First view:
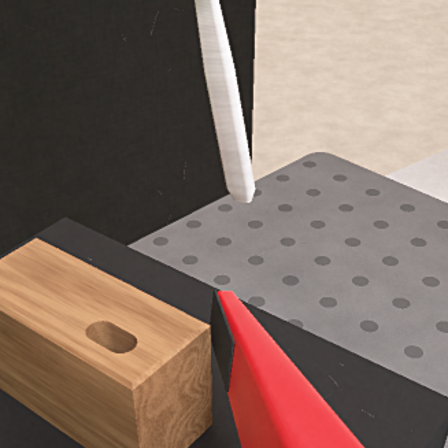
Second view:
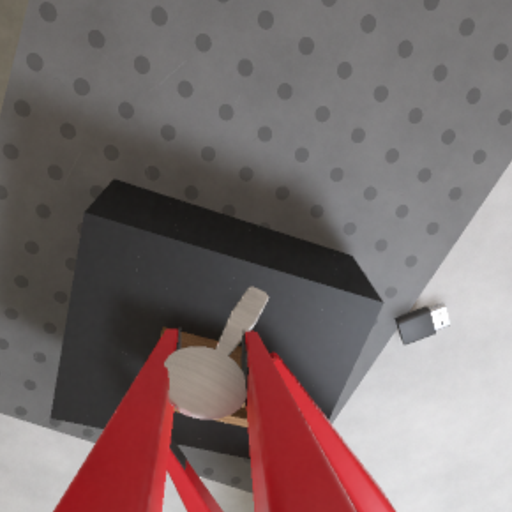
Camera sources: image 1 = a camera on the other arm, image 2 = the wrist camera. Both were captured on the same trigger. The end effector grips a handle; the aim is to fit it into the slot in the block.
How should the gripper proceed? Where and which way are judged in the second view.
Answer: Tilt the handle's tail end 13 degrees to the right and 7 degrees further from the camera, pivoting on its leading end. Roll it 7 degrees anticlockwise, as seen from its tail end. Move the handle 16.0 mm to the left and 69.1 mm further from the camera. Then guide it straight in.

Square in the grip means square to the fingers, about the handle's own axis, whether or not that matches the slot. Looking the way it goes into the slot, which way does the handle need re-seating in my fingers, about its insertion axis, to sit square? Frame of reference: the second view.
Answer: Counterclockwise

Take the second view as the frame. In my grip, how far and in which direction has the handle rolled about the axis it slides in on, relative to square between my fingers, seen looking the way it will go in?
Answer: 22° clockwise

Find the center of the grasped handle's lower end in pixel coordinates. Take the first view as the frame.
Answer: (243, 200)

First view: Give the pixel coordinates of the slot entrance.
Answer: (111, 336)

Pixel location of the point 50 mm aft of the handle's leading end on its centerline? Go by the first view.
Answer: (211, 29)

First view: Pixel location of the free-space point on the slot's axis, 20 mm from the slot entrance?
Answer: (101, 271)

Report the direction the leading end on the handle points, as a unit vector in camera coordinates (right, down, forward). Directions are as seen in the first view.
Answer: [0.22, 0.84, 0.50]

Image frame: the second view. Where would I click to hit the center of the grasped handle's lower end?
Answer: (259, 291)

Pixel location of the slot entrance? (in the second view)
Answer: (239, 411)

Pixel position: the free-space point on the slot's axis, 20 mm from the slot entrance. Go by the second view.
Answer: (240, 434)

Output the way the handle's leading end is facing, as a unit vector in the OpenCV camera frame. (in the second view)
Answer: [0.13, -0.41, 0.90]

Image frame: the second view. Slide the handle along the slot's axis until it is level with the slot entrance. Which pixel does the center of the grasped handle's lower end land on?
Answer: (259, 291)

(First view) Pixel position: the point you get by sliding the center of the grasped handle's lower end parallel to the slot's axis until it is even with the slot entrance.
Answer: (243, 203)

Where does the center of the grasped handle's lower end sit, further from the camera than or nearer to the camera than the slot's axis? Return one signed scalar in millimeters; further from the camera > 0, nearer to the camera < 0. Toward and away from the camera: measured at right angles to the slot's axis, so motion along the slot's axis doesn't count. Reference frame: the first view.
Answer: 59.9

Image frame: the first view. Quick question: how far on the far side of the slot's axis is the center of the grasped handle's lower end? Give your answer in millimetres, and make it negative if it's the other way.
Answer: 59.9
